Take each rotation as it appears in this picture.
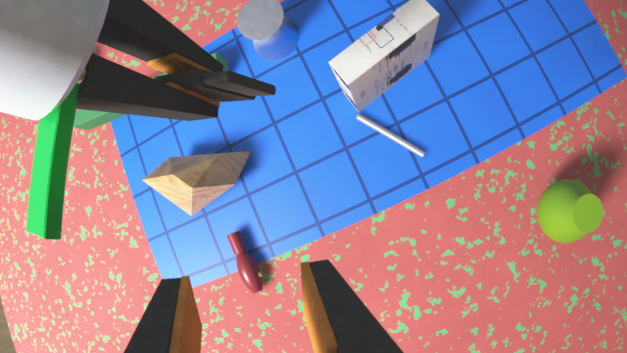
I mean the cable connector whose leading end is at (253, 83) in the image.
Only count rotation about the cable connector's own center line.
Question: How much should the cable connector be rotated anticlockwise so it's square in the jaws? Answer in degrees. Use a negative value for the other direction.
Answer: -9
